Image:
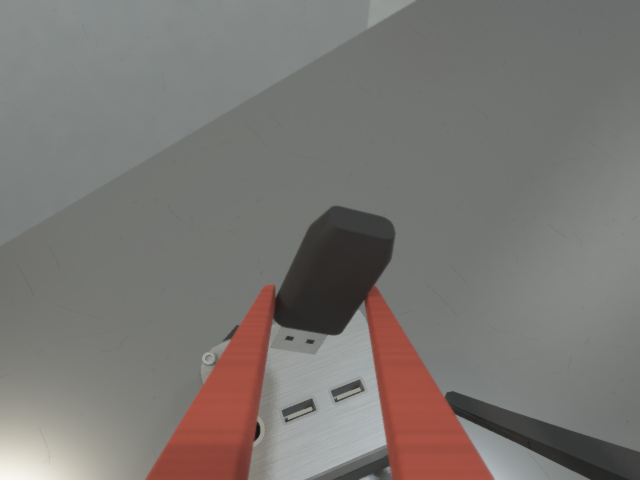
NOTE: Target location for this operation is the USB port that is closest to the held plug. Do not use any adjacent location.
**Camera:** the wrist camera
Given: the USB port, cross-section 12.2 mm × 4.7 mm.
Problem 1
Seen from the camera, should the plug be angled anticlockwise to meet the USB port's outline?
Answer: Yes
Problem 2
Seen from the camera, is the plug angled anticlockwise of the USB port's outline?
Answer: No
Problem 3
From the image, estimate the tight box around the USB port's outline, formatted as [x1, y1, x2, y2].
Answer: [281, 398, 316, 422]
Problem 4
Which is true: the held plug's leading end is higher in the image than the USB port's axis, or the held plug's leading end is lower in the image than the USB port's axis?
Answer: higher
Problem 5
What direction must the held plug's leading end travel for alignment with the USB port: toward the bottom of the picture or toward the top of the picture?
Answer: down
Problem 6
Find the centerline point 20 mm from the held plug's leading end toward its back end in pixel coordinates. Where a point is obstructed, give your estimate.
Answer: (319, 298)
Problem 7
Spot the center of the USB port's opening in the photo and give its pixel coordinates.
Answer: (299, 410)
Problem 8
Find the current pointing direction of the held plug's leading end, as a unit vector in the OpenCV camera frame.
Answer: [-0.34, 0.66, 0.67]
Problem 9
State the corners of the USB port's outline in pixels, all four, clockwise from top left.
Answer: (281, 410), (312, 398), (316, 410), (285, 422)
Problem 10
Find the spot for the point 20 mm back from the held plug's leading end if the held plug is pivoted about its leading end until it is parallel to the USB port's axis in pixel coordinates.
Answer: (290, 312)
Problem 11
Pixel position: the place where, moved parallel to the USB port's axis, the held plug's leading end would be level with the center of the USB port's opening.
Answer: (298, 407)
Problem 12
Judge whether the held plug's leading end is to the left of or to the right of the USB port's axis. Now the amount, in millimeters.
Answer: 0.3 mm left
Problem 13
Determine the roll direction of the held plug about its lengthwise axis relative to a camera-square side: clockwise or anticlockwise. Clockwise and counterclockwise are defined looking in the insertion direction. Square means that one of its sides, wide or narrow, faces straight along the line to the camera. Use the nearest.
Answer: anticlockwise
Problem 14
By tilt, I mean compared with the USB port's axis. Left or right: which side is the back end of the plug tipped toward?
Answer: Right
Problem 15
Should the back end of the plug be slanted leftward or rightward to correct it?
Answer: It should be slanted leftward.
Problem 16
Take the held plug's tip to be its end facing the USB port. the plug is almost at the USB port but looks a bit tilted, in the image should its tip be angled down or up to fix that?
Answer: its tip should be angled up.
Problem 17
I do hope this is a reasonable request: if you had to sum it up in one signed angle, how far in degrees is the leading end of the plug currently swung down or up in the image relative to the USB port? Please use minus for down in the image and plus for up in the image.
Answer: -13°
